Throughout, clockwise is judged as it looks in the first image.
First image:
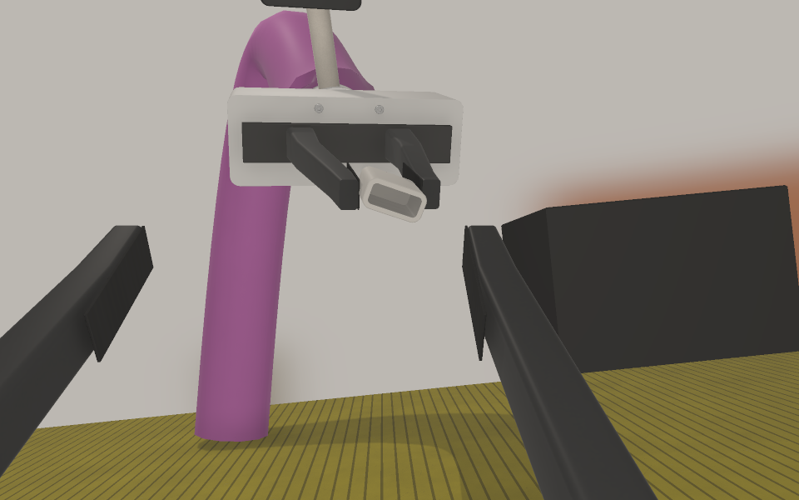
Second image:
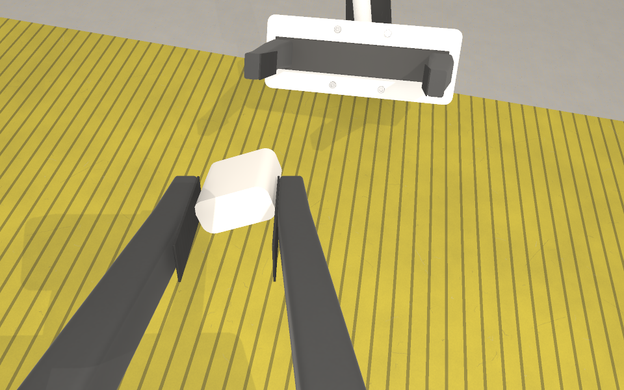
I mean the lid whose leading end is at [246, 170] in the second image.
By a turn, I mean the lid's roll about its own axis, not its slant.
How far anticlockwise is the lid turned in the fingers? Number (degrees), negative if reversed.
-19

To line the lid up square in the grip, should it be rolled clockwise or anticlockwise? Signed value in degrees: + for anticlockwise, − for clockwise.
+19
